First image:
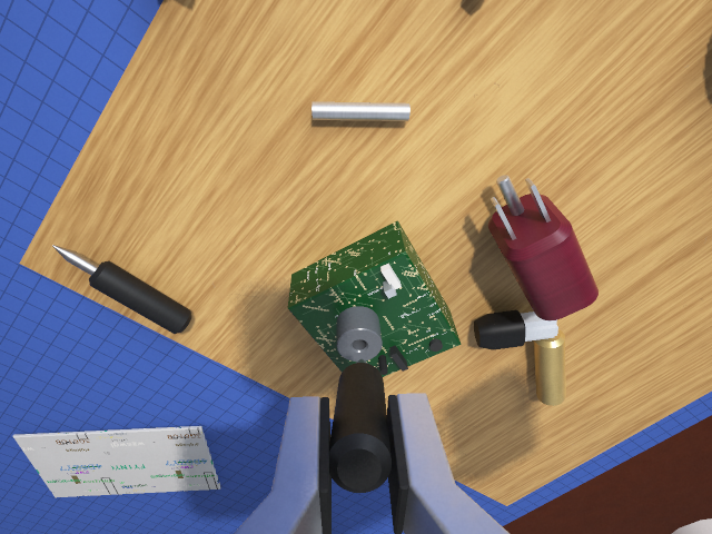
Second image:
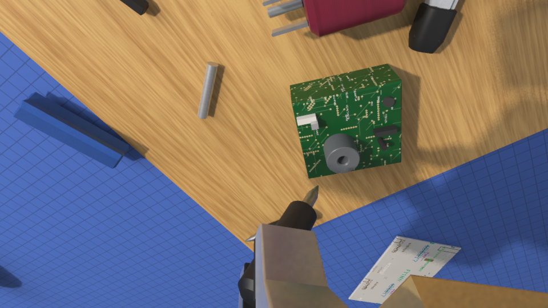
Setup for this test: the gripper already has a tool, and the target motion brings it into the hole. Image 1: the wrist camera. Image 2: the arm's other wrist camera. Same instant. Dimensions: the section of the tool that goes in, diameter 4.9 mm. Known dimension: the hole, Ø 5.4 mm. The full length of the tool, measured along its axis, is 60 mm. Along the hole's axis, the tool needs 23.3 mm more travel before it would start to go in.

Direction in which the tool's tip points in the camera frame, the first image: [0.02, -0.14, 0.99]
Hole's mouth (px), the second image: (343, 161)
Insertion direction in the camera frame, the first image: [-0.05, -0.56, 0.83]
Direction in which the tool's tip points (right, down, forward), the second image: [0.44, -0.48, 0.76]
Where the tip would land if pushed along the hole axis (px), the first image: (358, 312)
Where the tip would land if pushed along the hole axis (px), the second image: (312, 154)

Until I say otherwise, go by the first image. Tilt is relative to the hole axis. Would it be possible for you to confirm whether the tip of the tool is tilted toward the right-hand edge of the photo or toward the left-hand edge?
It is tilted toward the right-hand edge.
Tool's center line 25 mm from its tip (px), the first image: (360, 392)

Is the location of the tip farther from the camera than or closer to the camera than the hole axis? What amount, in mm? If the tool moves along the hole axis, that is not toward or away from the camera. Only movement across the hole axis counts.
16.6 mm closer

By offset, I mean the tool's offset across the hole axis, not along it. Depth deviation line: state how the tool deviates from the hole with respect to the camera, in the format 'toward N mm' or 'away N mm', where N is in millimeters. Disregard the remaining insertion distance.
toward 16.6 mm
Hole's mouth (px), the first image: (359, 346)
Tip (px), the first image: (361, 359)
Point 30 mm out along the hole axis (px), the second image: (356, 203)
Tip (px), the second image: (318, 185)

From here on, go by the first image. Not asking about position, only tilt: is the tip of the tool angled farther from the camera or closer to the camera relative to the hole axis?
Farther

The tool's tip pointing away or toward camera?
away
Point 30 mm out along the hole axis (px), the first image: (364, 412)
